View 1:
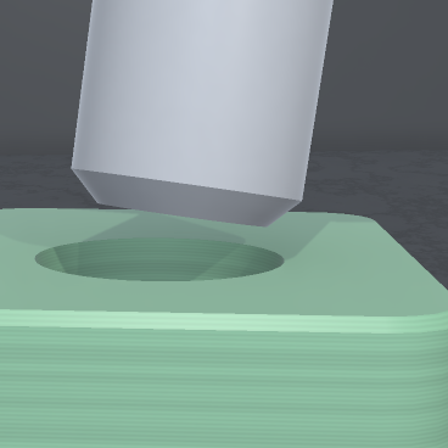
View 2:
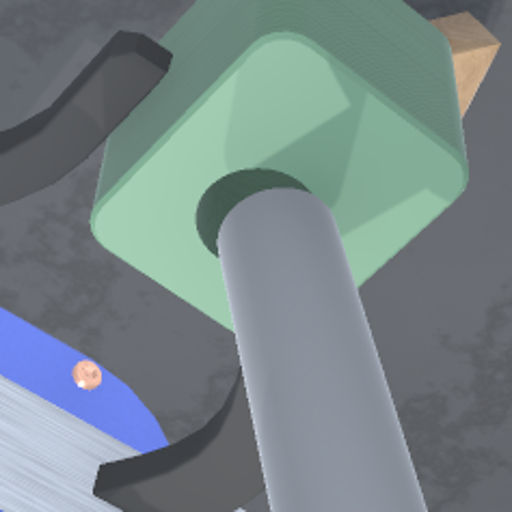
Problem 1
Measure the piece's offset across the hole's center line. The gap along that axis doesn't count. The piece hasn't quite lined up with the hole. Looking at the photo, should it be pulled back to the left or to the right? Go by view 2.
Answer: It should be pulled back to the left.

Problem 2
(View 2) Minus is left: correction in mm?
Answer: -2 mm

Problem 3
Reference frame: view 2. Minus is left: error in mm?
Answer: 2 mm

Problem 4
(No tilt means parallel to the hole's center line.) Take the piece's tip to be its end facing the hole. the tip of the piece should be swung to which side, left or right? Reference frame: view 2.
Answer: right

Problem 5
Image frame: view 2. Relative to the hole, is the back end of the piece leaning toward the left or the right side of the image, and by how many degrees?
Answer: Toward the right side, 10 degrees

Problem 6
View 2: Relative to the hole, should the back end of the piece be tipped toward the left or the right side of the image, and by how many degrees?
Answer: Toward the left side, 10 degrees
